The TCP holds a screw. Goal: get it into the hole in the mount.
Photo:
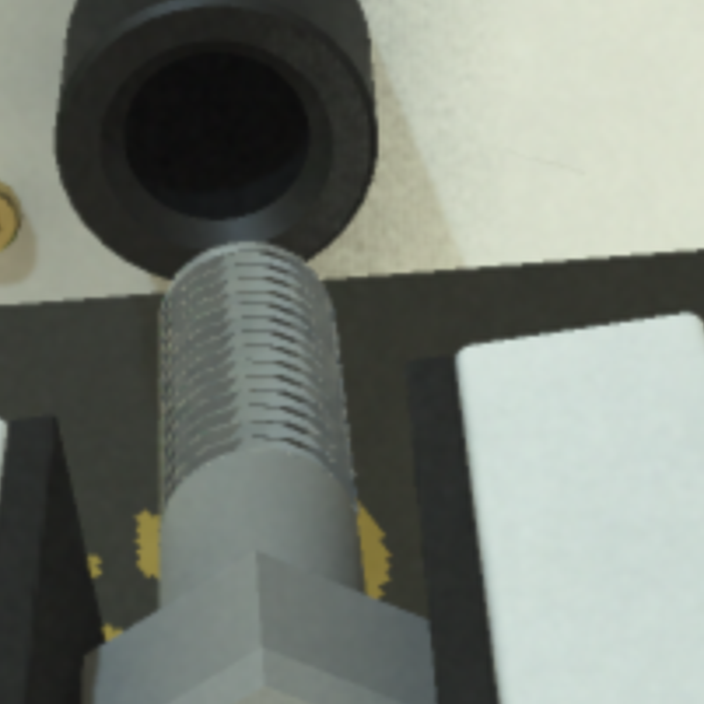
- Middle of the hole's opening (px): (216, 147)
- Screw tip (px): (246, 318)
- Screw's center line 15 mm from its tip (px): (256, 488)
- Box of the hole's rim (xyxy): [122, 61, 310, 230]
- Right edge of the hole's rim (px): (310, 147)
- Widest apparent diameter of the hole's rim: 188 px
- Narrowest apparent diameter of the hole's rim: 168 px
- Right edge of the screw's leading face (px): (331, 317)
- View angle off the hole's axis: 26 deg
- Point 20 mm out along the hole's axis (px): (213, 360)
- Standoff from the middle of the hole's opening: 10.7 mm
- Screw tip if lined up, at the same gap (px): (214, 253)
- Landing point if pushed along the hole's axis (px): (245, 208)
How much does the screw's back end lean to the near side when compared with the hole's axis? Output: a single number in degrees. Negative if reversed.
+3
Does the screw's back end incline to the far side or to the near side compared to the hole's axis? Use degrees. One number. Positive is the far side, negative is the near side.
-3
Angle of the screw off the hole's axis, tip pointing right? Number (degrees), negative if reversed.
-1
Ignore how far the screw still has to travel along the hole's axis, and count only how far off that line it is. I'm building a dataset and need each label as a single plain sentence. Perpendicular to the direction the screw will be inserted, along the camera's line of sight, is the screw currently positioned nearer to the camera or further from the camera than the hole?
It is positioned further from the camera.
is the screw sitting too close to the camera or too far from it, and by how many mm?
too far from the camera, 3.2 mm
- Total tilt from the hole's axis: 3 deg
